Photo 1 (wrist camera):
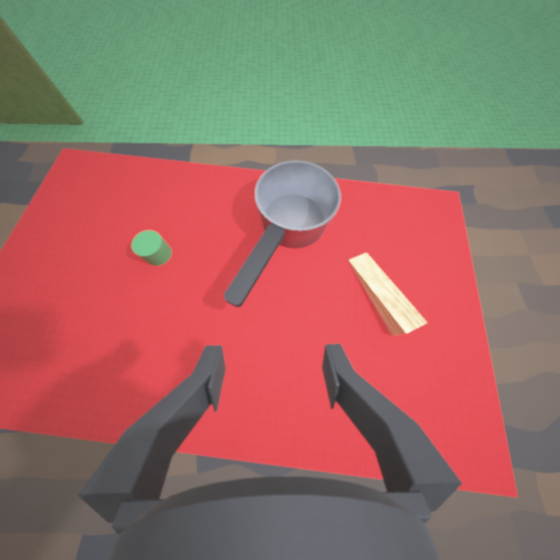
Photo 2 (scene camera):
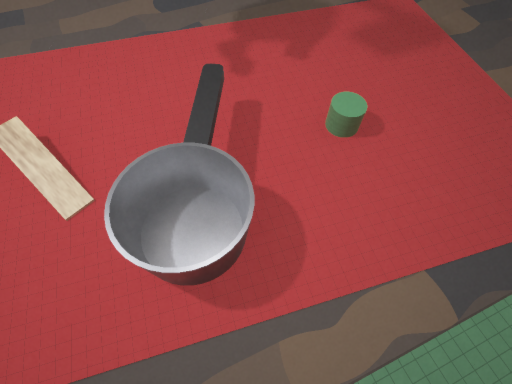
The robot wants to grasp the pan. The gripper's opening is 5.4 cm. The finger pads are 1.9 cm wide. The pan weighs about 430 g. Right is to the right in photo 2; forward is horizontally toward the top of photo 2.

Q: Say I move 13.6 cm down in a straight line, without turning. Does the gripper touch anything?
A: No.
